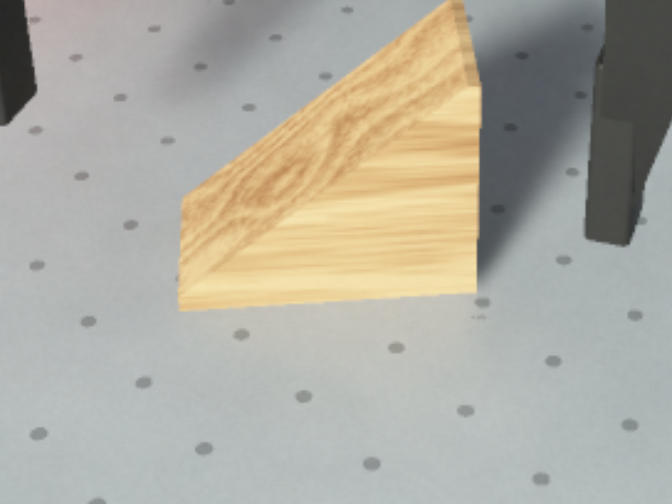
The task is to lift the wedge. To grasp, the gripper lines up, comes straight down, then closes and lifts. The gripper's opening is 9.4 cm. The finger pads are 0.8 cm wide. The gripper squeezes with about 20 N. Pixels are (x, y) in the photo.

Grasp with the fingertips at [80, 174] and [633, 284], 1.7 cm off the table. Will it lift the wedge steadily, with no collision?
No.
